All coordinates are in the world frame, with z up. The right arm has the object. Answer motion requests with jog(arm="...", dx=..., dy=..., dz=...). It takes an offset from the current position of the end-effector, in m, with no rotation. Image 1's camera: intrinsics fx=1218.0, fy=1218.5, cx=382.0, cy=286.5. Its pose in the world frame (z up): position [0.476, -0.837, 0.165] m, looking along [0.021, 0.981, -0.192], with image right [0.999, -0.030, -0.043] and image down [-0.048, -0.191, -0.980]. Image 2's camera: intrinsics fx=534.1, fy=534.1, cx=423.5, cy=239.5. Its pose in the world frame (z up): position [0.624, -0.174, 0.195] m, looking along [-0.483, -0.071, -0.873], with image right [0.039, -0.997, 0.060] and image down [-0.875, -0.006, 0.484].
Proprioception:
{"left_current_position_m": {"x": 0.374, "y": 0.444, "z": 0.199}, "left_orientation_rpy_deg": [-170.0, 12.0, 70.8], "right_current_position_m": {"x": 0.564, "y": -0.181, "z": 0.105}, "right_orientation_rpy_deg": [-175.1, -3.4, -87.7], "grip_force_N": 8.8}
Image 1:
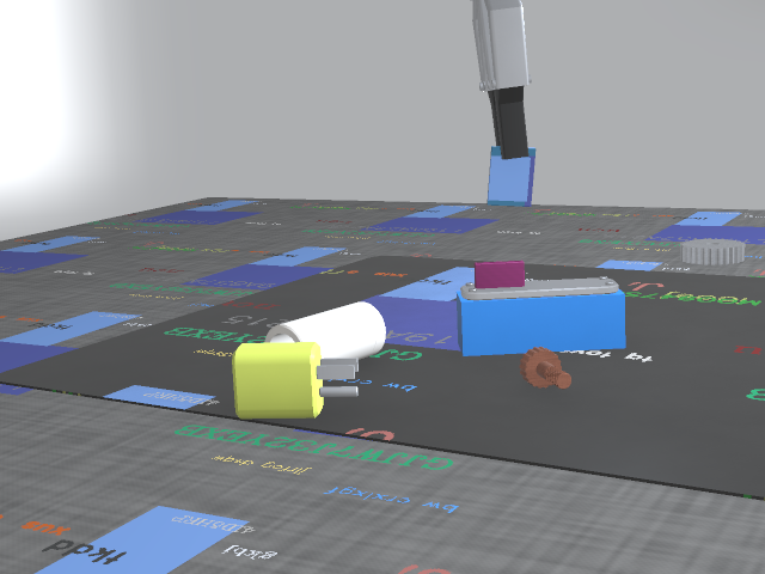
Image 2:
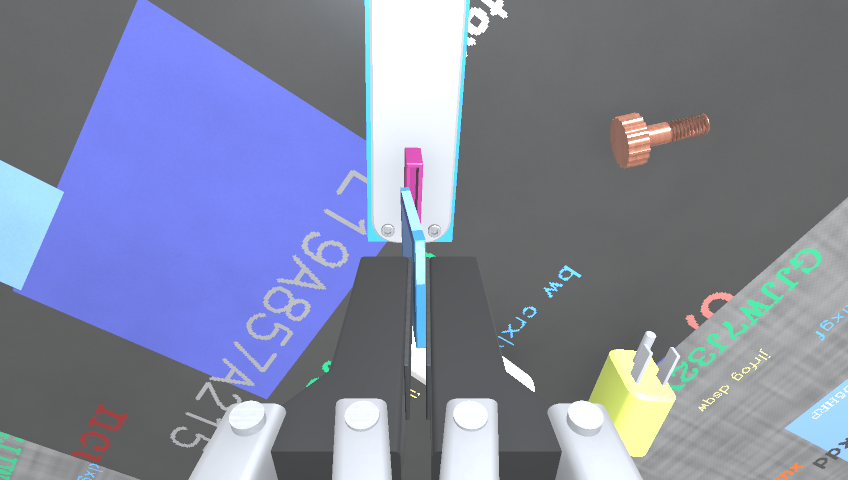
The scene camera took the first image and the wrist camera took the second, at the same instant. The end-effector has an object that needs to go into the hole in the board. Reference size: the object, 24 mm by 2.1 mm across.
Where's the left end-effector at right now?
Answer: {"x": 0.374, "y": 0.444, "z": 0.199}
